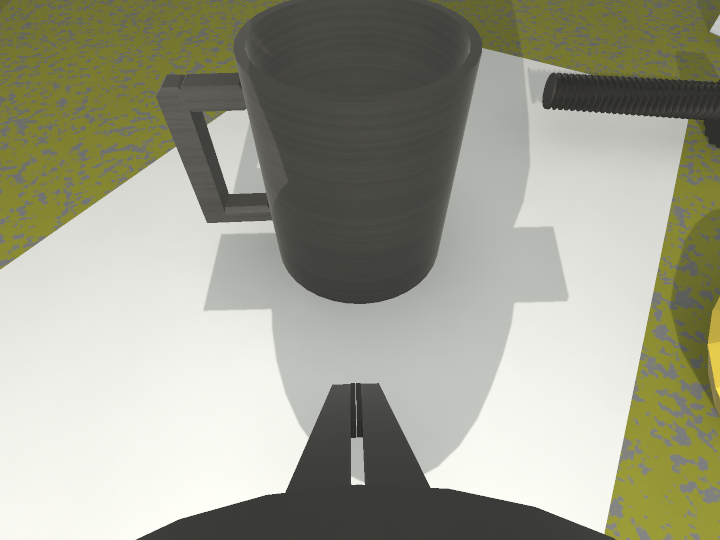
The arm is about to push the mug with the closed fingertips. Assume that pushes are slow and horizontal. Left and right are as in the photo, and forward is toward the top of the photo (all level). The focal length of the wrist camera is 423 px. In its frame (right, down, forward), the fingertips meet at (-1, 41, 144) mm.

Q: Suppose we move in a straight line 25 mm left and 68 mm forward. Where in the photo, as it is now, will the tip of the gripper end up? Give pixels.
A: (298, 242)

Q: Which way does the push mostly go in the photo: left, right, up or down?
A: up

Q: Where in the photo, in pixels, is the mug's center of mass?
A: (343, 172)

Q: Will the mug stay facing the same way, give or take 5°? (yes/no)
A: no
